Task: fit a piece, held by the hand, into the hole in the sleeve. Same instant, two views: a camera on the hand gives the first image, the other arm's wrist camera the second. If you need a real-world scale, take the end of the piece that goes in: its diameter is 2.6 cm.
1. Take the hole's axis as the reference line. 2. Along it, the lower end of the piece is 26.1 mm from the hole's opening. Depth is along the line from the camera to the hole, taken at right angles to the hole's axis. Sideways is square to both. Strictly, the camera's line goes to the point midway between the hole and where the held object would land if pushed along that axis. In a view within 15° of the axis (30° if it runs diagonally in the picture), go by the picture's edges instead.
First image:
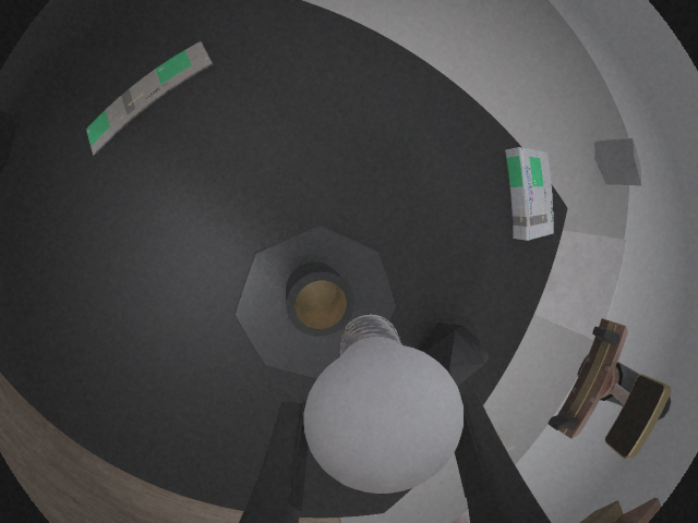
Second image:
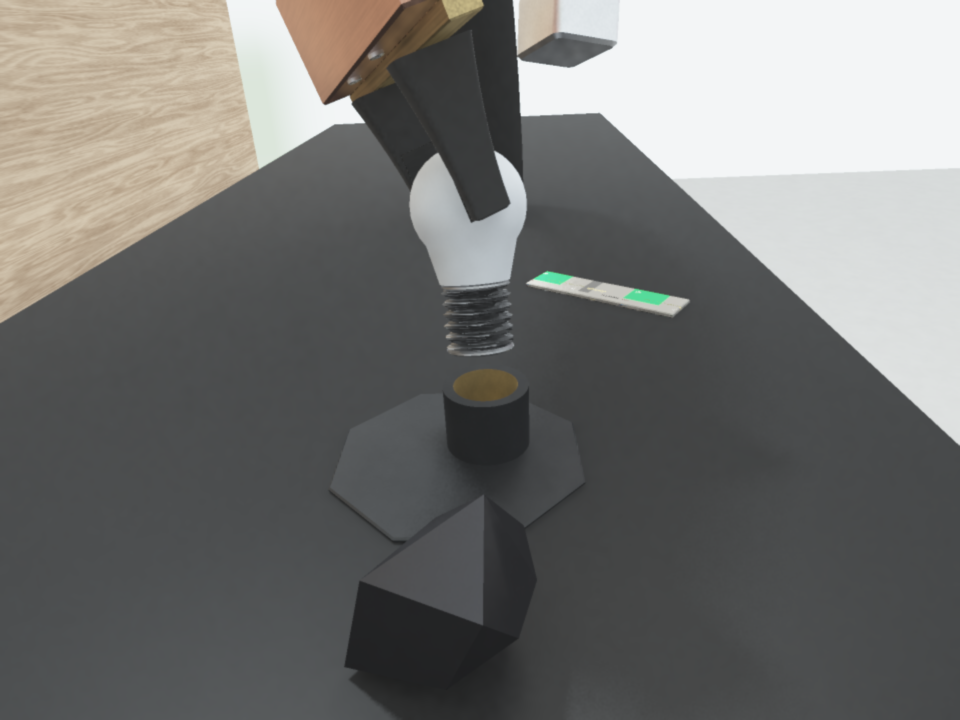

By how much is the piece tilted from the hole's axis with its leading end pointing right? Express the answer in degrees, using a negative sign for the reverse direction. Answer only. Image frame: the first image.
11.4
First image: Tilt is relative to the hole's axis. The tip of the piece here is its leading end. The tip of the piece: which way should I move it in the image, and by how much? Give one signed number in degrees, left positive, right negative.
11.4°
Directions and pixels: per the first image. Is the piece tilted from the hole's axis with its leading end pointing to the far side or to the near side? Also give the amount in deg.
Far side, 10.2°
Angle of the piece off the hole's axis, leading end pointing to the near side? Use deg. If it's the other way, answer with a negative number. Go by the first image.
-10.2
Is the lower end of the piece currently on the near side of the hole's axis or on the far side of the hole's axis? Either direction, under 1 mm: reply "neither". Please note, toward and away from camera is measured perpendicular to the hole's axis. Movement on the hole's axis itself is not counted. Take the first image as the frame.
Far side
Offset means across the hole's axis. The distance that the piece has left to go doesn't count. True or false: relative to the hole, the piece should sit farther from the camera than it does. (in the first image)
False
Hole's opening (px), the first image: (321, 305)
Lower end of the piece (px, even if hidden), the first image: (369, 338)
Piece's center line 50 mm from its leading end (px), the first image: (382, 410)
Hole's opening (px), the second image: (485, 384)
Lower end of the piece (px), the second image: (480, 350)
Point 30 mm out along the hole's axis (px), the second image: (482, 319)
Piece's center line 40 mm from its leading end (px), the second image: (471, 242)
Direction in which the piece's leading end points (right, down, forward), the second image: [0.09, 0.98, 0.20]
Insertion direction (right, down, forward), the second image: [0.04, 0.89, 0.45]
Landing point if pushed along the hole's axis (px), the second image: (483, 409)
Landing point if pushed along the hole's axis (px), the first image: (353, 317)
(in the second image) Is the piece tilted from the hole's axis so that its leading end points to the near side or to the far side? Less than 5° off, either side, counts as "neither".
Near side
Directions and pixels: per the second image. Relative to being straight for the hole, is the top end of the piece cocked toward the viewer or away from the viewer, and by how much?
Away from the viewer, 15.1°
